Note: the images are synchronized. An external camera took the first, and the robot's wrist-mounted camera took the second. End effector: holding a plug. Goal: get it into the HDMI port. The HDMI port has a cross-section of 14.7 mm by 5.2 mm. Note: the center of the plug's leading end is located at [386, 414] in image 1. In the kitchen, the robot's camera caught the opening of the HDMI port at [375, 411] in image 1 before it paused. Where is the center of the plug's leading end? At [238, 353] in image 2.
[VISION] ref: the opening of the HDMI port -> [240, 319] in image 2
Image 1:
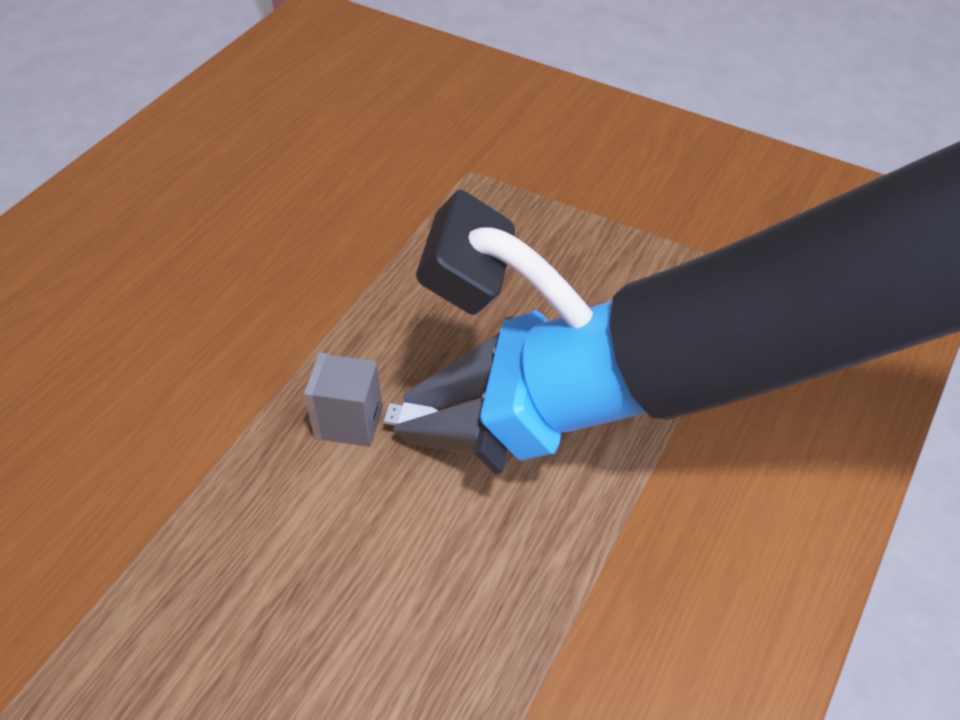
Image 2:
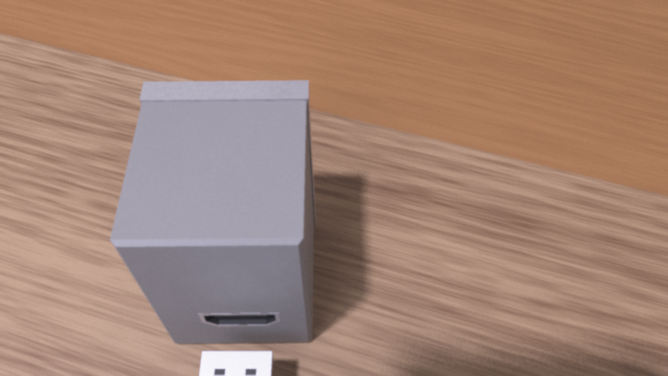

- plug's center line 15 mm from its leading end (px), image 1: [409, 418]
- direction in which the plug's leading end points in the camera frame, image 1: [-0.98, -0.17, 0.09]
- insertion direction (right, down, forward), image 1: [-0.98, -0.13, 0.12]
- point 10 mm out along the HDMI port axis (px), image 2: [236, 367]
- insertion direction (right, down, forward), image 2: [-0.01, -0.82, 0.57]
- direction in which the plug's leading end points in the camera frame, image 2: [0.00, -0.85, 0.53]
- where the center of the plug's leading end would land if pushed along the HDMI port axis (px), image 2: [241, 322]
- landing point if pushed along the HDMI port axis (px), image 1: [376, 412]
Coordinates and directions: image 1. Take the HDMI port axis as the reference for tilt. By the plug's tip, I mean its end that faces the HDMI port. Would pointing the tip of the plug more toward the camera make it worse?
Yes
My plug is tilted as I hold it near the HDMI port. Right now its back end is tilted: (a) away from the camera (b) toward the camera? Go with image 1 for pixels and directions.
a
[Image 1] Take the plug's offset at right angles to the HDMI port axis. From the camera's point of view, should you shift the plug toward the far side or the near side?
The near side
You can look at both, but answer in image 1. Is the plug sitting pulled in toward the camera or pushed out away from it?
Pushed out away from the camera, 1 mm.
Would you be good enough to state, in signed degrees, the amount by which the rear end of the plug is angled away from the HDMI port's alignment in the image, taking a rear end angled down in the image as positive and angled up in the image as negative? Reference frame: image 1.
+2.1°
